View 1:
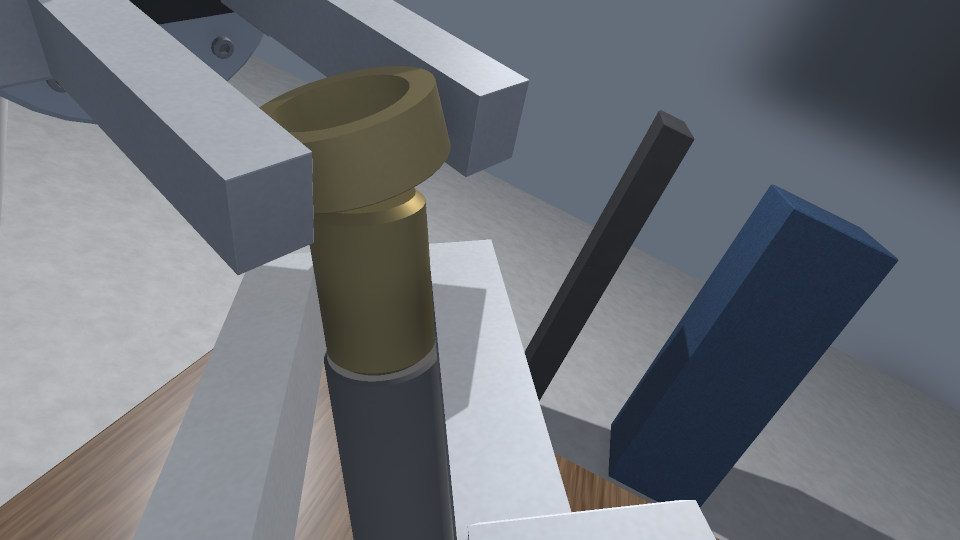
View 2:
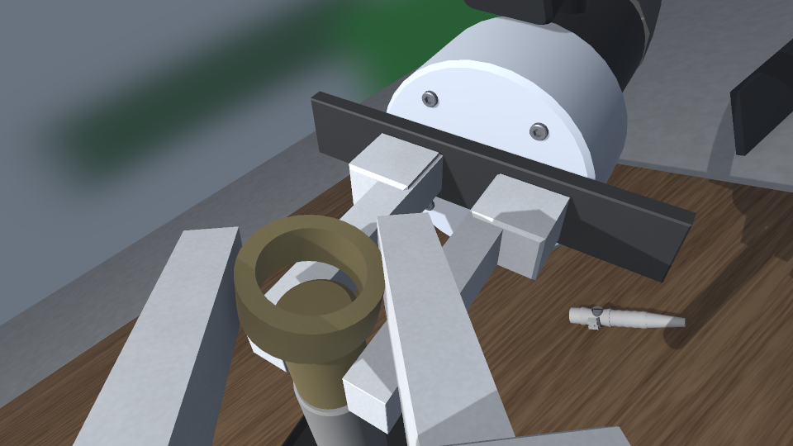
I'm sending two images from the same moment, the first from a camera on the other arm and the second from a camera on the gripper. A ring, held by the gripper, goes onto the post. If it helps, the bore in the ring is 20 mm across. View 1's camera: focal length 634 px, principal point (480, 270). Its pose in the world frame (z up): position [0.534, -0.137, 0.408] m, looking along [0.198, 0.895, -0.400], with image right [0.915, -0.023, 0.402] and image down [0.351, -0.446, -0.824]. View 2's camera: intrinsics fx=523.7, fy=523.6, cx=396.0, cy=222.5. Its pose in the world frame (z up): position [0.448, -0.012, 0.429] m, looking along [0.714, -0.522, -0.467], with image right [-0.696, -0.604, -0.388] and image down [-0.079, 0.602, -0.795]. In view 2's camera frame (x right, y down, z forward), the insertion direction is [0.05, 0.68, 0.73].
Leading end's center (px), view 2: (309, 301)
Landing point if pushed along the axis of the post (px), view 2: (313, 313)
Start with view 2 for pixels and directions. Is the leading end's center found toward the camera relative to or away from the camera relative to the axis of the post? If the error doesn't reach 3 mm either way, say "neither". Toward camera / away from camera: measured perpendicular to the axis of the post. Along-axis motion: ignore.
neither
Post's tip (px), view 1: (364, 194)
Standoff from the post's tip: 4 mm
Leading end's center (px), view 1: (360, 166)
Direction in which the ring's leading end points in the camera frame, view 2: [-0.16, 0.68, 0.71]
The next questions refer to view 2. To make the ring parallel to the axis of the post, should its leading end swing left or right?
Right
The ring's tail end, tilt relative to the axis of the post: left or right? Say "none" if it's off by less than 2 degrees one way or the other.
Right
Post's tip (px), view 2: (314, 310)
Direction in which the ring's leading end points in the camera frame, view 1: [0.19, 0.81, 0.56]
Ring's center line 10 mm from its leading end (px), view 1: (339, 102)
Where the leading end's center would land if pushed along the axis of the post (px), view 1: (363, 193)
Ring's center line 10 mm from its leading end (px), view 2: (312, 269)
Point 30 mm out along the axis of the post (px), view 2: (283, 205)
